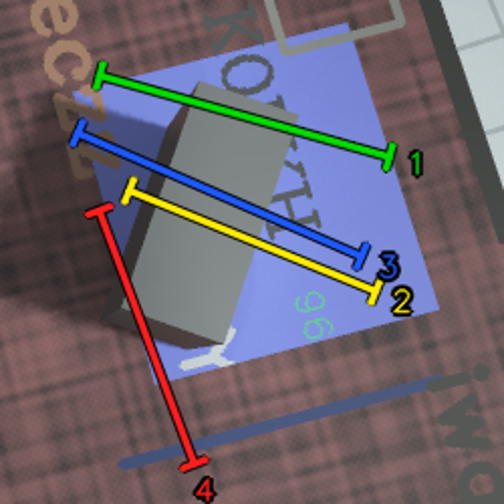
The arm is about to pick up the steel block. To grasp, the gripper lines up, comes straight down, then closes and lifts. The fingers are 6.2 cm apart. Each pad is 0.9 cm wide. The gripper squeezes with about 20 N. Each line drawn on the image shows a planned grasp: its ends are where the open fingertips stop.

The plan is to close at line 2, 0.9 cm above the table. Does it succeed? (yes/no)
yes
